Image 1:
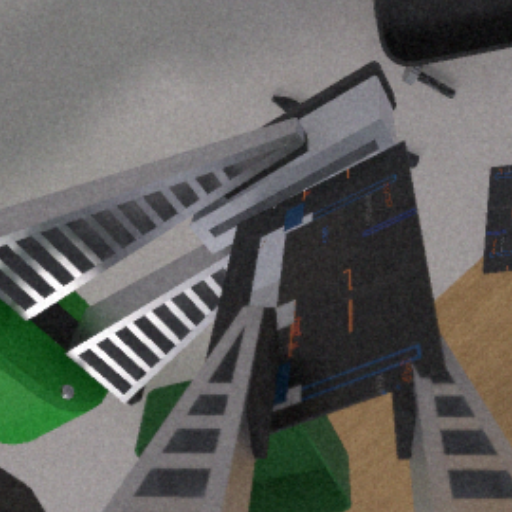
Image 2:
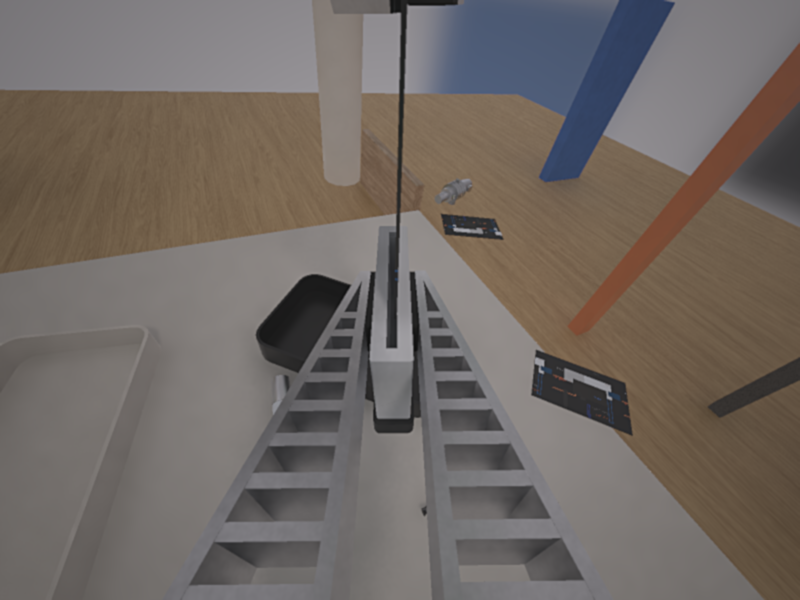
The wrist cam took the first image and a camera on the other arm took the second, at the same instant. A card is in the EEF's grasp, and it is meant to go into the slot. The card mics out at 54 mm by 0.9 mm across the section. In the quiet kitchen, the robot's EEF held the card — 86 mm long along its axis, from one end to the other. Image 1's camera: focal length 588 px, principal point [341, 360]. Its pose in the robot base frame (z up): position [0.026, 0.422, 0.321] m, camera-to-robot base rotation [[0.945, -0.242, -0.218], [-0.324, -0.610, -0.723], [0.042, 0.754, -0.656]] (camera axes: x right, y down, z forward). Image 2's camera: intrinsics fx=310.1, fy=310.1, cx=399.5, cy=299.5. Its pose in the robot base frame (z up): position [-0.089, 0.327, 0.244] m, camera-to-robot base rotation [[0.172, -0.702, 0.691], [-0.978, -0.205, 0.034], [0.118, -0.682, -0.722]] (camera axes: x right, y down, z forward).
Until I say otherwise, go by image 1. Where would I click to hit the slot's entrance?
[289, 191]

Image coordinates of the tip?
[317, 185]

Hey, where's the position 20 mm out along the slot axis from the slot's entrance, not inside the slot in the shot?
[284, 227]

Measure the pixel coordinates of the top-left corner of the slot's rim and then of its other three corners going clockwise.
[208, 230], [374, 139], [379, 149], [214, 237]

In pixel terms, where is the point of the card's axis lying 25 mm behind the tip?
[314, 234]

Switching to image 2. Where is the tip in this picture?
[397, 260]

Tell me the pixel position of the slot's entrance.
[392, 279]

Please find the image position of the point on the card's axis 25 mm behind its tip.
[399, 193]

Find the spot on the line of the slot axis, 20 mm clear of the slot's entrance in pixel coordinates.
[391, 227]

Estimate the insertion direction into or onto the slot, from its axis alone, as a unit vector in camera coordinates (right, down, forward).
[0.00, 0.70, 0.72]

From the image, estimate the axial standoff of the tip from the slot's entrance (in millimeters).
1.4

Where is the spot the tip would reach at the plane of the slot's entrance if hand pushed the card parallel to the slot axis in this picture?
[397, 263]

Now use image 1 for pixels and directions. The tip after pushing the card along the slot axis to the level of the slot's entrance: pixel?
[317, 183]

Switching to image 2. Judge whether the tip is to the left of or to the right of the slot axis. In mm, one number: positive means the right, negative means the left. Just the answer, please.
+1.7

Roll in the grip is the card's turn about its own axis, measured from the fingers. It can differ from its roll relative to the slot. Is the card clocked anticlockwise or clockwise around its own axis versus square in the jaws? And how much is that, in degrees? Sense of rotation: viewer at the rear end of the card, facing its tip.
28° anticlockwise

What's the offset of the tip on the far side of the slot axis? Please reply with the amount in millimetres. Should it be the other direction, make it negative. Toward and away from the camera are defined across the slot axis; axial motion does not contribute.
+8.2

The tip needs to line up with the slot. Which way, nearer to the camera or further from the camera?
nearer

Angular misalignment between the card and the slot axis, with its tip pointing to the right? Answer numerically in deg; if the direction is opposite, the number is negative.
-2

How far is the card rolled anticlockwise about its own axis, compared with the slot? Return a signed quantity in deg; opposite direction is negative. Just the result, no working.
-1

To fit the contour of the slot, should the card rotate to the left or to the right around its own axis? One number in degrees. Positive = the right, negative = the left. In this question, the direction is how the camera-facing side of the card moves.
+1

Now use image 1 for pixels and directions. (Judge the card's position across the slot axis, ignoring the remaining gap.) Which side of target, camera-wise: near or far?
Near.

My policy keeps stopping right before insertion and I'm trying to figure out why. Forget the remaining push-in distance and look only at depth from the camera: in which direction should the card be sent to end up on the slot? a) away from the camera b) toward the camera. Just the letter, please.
a
